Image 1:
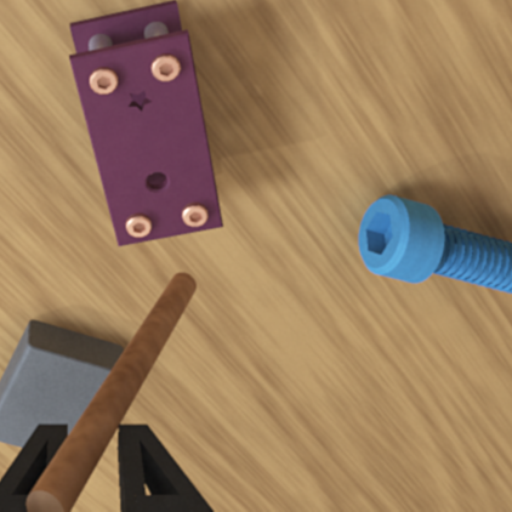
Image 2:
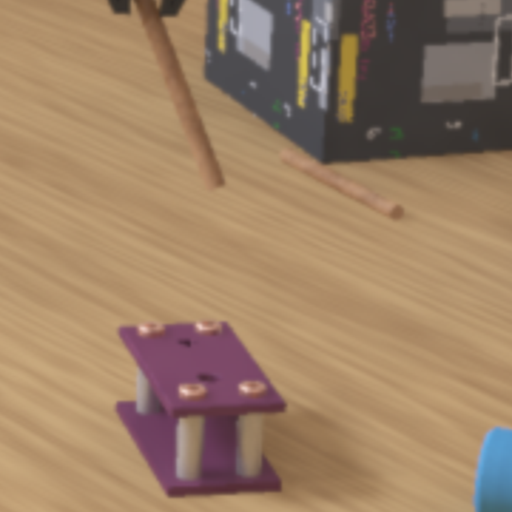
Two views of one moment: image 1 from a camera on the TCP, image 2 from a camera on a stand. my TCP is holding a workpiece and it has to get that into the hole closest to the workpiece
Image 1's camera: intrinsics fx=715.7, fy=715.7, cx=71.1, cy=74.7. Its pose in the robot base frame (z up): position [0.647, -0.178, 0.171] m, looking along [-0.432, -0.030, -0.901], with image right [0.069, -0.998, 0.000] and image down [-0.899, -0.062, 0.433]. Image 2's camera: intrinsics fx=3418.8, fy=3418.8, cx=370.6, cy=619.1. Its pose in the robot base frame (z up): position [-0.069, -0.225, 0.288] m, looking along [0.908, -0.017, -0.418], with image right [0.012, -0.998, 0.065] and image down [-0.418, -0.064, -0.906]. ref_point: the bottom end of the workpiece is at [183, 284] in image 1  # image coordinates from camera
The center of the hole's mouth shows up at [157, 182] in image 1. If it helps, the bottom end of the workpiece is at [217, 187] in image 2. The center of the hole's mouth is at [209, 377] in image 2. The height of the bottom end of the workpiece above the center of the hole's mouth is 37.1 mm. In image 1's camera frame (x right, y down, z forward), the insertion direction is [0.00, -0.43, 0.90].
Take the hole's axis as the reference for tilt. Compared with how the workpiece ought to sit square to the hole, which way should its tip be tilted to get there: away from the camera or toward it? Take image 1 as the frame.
Toward it
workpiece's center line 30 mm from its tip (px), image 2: [160, 42]

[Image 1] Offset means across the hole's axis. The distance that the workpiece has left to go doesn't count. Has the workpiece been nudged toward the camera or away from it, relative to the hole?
Toward it

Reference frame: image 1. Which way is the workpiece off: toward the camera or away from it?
Toward the camera, 6.0 mm.

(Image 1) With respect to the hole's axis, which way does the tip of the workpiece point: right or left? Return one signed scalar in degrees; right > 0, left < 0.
20
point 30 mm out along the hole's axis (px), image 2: [216, 232]
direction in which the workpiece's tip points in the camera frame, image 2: [0.36, 0.92, 0.18]
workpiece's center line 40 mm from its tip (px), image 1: [86, 443]
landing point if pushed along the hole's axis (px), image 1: [158, 157]
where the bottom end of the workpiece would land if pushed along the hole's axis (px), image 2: [208, 366]
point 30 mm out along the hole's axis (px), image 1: [176, 282]

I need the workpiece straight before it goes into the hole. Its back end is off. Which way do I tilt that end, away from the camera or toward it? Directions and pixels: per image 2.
Toward the camera.

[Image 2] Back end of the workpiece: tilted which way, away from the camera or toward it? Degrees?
Away from the camera, 15°
